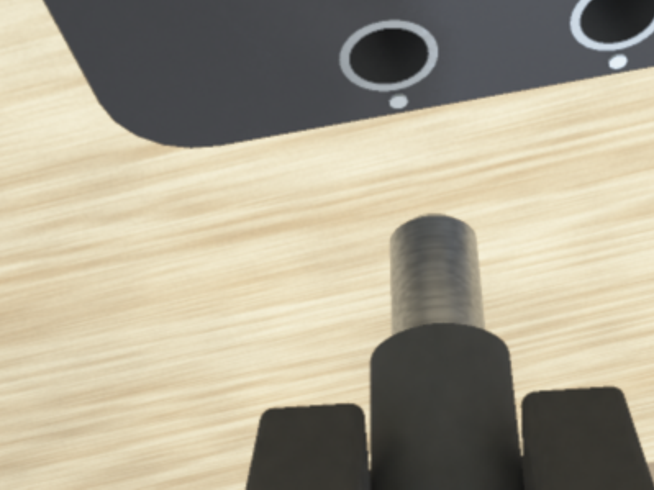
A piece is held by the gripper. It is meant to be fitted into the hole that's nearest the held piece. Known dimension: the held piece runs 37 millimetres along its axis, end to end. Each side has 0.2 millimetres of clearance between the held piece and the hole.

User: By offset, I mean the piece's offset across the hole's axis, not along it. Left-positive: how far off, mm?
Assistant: -1.5 mm
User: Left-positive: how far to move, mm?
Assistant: 1.5 mm
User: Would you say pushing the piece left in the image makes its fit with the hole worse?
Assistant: No
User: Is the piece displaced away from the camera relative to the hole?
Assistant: Yes
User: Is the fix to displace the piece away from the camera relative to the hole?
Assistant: No
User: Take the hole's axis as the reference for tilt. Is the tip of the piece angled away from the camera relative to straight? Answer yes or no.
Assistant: yes
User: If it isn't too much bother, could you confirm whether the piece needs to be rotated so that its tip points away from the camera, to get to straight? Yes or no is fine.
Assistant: No
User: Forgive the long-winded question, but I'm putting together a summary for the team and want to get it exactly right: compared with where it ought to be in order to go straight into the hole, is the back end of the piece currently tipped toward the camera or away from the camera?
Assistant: Toward
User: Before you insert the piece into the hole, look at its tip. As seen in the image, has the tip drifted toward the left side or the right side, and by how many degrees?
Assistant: The right side, 5.2 degrees
